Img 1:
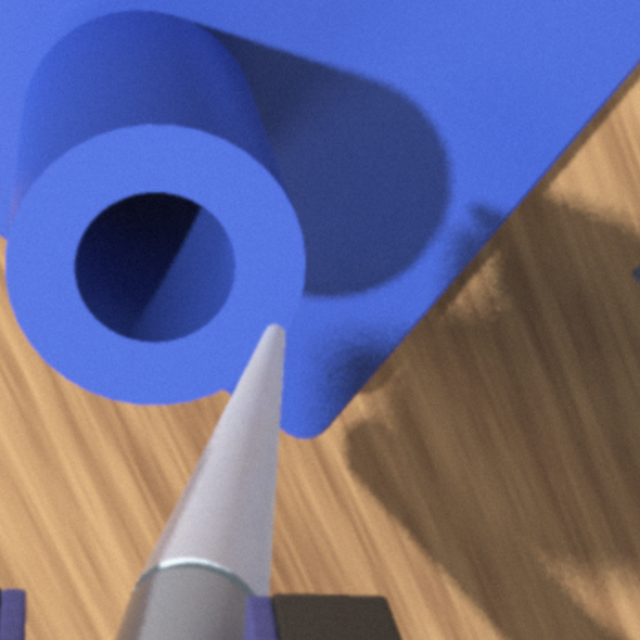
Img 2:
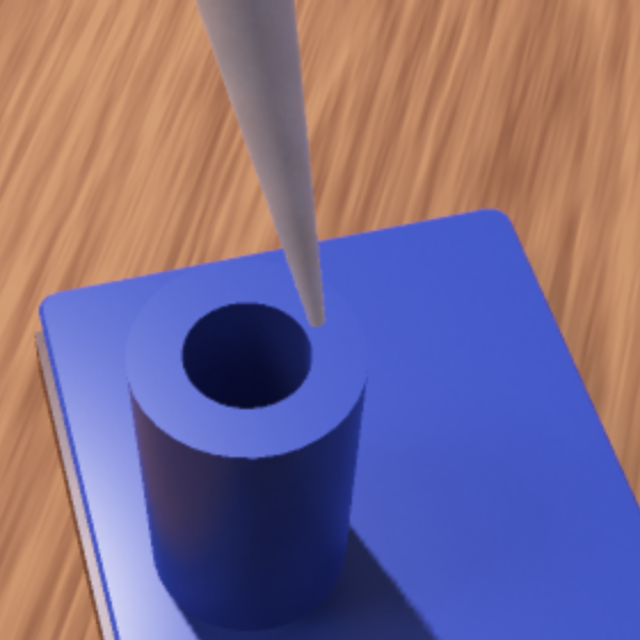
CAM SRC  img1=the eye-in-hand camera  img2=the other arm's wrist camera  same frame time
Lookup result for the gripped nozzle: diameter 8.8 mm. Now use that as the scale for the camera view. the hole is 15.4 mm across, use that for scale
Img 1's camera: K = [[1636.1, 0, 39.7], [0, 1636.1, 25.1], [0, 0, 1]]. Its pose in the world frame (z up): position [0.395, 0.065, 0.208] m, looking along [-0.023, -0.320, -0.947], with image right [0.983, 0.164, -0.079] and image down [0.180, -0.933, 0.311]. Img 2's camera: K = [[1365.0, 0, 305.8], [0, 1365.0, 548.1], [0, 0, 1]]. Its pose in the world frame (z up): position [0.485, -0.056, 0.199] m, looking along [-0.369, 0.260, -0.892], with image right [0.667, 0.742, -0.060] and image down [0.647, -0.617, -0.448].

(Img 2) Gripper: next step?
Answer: Tilt the gripped nozzle's back end 11° right and 7° toward the camera, pivoting on its tip. Shift the gripped nozzle 7.7 mm left and 6.0 mm away from the camera. Then push it straight in.
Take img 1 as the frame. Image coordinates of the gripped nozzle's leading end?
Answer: (275, 333)
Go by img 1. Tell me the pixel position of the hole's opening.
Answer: (154, 268)
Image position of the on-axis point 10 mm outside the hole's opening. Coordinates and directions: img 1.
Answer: (159, 310)
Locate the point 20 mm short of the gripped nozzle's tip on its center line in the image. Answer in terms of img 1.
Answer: (244, 448)
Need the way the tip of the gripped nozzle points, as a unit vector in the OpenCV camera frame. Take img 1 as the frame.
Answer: [0.25, -0.25, 0.93]
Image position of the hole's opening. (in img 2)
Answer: (247, 354)
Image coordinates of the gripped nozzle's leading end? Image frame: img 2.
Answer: (317, 320)
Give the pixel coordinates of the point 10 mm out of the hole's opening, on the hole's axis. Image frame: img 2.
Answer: (246, 300)
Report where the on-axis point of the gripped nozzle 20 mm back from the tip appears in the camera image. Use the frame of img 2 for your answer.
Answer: (284, 171)
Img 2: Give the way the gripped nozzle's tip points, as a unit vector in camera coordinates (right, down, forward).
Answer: [0.16, 0.57, 0.80]
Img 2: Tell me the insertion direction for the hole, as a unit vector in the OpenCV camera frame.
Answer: [-0.03, 0.47, 0.88]
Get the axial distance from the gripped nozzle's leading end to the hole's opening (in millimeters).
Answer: 14.6
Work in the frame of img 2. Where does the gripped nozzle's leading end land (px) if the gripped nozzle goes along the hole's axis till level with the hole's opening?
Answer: (312, 398)
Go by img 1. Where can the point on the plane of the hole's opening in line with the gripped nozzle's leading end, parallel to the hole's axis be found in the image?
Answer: (257, 269)
